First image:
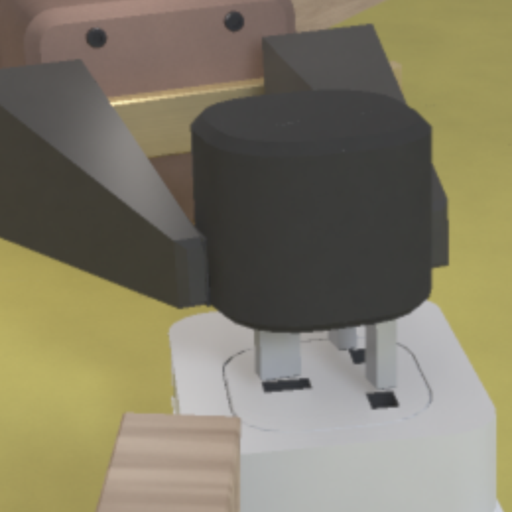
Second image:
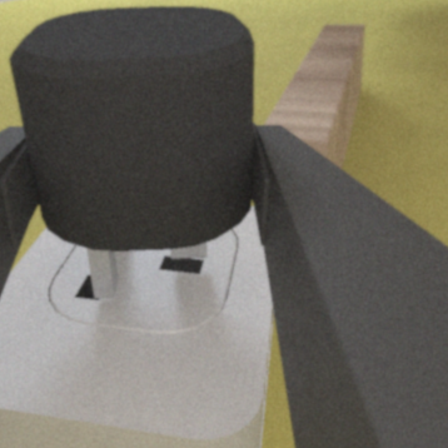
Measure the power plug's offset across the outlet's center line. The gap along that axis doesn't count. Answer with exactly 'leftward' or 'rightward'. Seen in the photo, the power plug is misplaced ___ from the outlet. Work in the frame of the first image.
leftward
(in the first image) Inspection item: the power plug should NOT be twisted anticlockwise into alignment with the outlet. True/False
True
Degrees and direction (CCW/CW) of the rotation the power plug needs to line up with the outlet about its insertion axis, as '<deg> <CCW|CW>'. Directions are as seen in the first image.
11 CW
